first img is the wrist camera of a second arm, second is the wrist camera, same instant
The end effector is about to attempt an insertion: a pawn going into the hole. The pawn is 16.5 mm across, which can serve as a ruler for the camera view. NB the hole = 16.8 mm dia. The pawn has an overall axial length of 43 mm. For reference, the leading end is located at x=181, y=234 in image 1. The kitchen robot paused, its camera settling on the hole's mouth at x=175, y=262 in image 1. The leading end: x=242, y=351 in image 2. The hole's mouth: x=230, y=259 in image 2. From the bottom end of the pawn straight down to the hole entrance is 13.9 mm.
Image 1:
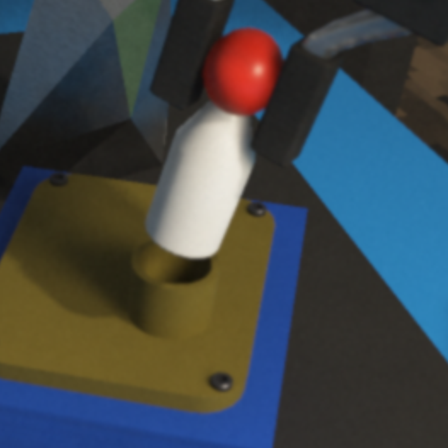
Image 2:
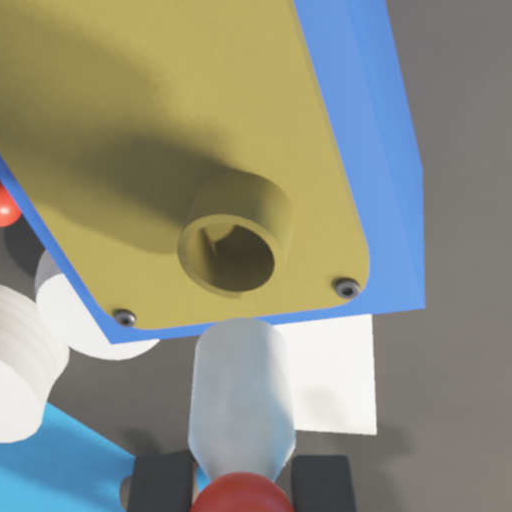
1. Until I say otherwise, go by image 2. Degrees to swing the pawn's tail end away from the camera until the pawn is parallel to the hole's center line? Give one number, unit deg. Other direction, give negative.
+8
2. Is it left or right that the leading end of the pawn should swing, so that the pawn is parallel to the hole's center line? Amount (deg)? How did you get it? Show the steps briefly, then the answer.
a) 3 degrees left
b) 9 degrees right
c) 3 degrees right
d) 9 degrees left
Leading end at x=242, y=351
30 mm back along its center line: x=242, y=495
If it were straight, that would be at x=203, y=504
The difference has a component of 33.6 px right
At about 6.97 px/mm, that's 33.6 / 6.97 = 4.8 mm
Its tail end leans asin(4.8 / 30) = 9° that way, so its leading end points left
=> b
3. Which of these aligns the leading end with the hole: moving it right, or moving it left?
Left
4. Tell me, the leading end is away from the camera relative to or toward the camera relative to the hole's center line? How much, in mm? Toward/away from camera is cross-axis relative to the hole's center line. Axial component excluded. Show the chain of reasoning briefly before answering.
Image 2: leading end at x=242, y=351, hole at x=230, y=259
Image 1: leading end at x=181, y=234, hole at x=175, y=262
Let g be the gap along the axis, d the offset away from image 2's camera, and s the offset to the right in image 2
s ≈ 6.6 mm
In image 2 it looks 15.1 mm out along the axis: 0.67 g + 0.74 d - 0.03 s = 15.1
In image 1 it looks 5.7 mm out along the axis: 0.83 g - 0.45 d - 0.33 s = 5.7
Solving: g = 13.9 mm, d = 8.1 mm
=> 8.1 mm away
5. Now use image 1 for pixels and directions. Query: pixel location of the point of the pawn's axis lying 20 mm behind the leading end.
x=214, y=148
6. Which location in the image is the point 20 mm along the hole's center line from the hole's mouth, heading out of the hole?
x=186, y=182
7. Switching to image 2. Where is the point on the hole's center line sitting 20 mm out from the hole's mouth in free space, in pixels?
x=205, y=337
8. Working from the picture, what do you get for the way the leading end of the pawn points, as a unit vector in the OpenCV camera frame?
[0.00, -0.58, 0.82]
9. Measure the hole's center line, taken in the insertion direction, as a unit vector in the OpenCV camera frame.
[0.19, -0.65, 0.73]
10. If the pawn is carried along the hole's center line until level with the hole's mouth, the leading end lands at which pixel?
x=255, y=297
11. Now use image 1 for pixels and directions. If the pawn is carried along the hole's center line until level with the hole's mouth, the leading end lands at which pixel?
x=174, y=289
